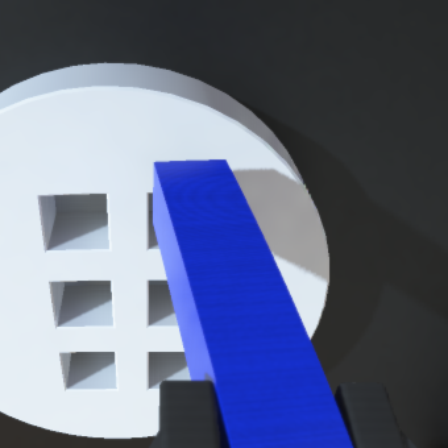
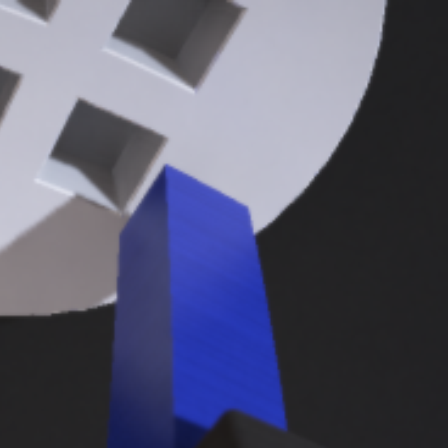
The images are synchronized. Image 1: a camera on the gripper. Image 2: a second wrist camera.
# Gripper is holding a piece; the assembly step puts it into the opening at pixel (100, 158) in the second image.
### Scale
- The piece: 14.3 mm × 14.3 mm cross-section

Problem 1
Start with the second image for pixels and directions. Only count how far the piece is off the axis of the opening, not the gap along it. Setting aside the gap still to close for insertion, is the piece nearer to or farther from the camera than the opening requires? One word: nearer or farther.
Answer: farther
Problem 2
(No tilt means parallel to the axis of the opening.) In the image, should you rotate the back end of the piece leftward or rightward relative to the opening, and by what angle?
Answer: Rightward, 8°
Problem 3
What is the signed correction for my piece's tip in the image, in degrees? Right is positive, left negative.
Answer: -8°
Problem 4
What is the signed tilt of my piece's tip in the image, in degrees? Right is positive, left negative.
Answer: 8°
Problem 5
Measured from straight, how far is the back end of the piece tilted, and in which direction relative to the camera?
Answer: 3°, away from the camera
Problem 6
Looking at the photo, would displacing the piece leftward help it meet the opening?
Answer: Yes
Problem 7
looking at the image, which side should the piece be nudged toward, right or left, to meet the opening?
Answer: left
